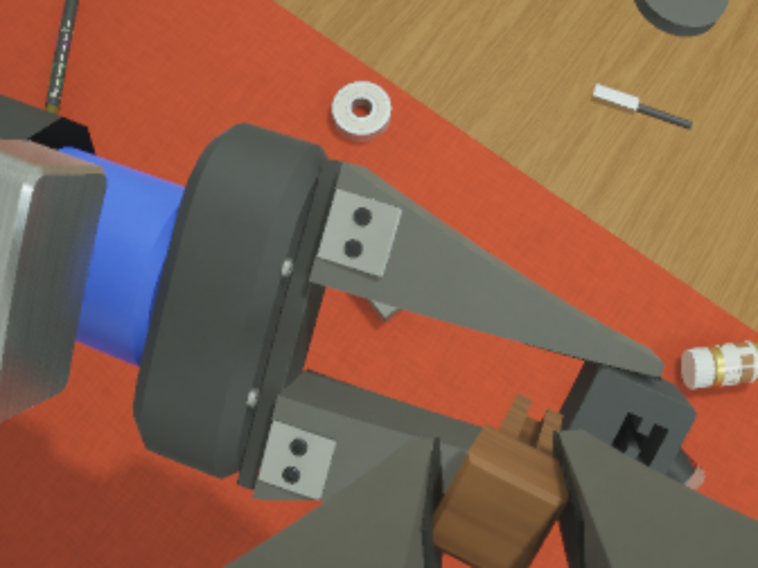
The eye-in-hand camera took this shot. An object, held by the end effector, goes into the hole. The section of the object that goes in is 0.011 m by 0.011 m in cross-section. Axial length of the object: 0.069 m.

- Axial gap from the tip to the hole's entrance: 20.9 mm
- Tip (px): (528, 425)
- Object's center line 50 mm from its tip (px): (505, 487)

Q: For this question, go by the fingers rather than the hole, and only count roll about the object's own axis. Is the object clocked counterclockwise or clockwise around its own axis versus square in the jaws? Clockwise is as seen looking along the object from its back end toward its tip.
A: Clockwise

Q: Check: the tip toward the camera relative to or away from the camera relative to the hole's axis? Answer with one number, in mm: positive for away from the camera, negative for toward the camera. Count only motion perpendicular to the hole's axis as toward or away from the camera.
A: -16.6

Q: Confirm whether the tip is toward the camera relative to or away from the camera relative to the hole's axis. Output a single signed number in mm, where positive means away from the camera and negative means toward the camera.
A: -16.6
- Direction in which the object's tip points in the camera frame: [0.12, 0.14, 0.98]
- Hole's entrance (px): (638, 441)

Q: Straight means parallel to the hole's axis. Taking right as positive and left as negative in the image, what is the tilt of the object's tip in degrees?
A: 3°

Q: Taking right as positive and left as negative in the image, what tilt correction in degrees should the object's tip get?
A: -3°
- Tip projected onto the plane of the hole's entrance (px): (529, 402)

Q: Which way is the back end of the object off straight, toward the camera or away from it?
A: Toward the camera, by 4°.
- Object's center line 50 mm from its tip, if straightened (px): (527, 505)

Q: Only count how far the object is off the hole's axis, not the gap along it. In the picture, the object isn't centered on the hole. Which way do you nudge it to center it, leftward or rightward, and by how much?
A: Rightward, 23.8 mm

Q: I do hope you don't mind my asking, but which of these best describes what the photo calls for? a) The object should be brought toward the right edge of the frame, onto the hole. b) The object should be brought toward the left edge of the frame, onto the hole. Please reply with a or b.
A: a
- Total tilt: 5°
